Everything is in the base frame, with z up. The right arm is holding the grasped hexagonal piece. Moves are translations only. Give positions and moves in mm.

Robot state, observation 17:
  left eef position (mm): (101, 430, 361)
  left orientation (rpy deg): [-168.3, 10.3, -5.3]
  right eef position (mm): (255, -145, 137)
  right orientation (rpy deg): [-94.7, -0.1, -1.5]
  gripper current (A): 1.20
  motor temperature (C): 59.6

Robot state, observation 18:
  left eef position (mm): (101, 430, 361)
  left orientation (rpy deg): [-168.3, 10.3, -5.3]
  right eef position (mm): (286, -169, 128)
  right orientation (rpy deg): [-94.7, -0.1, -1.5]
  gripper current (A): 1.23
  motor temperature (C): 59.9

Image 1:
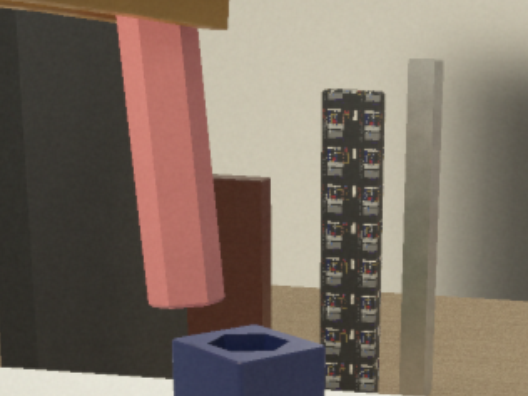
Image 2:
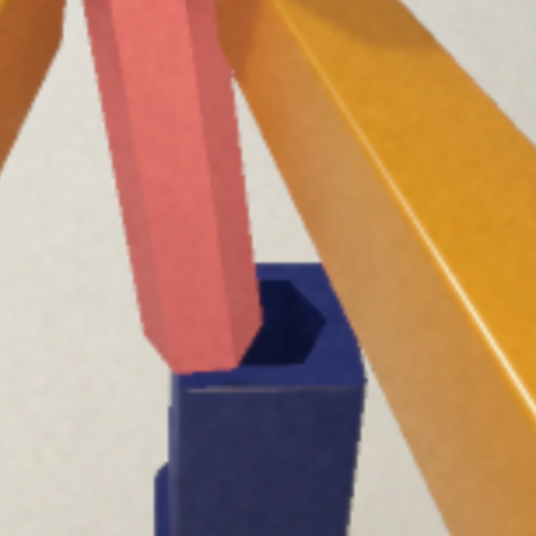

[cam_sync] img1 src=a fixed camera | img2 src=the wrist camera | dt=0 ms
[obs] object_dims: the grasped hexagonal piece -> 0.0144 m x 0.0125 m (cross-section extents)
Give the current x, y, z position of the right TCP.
(286, -169, 128)

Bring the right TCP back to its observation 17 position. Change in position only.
(-31, 24, 9)
